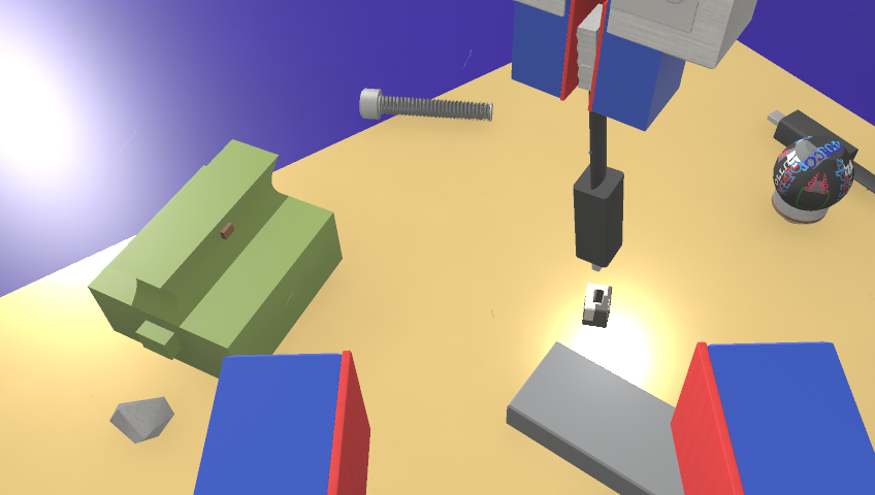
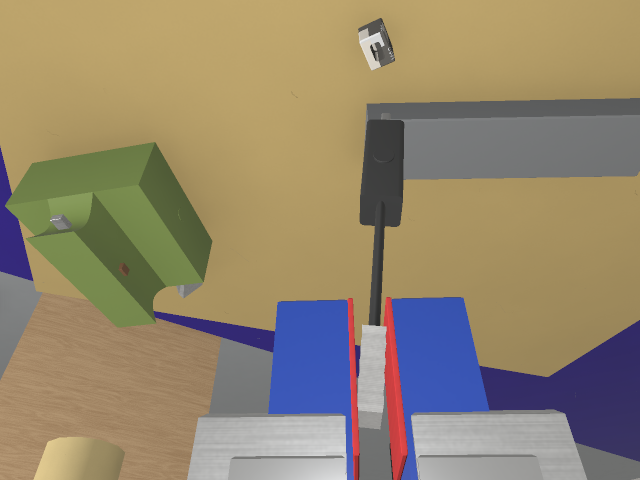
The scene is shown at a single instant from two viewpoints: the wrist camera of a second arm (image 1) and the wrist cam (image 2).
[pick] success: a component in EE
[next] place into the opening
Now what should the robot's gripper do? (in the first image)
Swing the component's rear end 7 deg to the right, pivoting on its tip. Twist it 23 deg anticlockwise, as seen from its rear end. Move the component 2 mm to the right and 8 mm away from the viewer. Then push it straight in.
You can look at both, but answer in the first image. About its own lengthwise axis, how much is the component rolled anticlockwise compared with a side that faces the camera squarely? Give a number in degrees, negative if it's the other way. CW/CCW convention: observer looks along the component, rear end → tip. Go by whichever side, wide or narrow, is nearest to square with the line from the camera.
-28
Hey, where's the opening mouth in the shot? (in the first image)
(598, 296)
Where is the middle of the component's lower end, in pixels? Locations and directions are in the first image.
(599, 264)
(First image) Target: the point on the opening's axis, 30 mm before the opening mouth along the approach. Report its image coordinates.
(611, 236)
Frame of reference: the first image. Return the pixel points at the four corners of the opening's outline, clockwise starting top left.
(594, 288), (604, 290), (603, 305), (592, 303)
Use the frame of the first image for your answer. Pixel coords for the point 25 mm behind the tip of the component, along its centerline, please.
(598, 206)
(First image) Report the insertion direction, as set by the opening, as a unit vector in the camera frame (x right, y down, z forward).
[0.03, 0.64, 0.76]
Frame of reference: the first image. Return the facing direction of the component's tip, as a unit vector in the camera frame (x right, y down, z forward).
[0.16, 0.65, 0.74]
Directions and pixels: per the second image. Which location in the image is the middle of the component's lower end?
(385, 120)
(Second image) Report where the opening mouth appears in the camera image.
(377, 51)
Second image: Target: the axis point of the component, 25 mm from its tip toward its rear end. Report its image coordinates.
(382, 181)
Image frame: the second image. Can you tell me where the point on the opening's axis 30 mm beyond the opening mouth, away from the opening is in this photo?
(385, 106)
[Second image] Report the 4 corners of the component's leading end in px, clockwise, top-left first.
(381, 112), (390, 112), (389, 127), (380, 127)
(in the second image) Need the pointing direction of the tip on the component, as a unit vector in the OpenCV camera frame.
[0.12, -0.79, 0.60]
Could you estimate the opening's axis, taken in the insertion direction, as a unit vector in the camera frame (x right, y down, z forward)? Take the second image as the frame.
[0.01, -0.75, 0.66]
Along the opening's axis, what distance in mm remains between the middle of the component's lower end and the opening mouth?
25 mm
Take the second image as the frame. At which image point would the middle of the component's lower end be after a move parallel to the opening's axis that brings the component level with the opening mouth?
(379, 74)
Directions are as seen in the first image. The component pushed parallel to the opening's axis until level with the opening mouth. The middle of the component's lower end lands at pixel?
(589, 314)
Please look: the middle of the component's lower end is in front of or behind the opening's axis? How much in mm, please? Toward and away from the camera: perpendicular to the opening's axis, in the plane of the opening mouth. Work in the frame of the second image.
8 mm behind
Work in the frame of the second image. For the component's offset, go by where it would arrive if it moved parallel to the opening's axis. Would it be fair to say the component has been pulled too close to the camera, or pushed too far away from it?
pushed
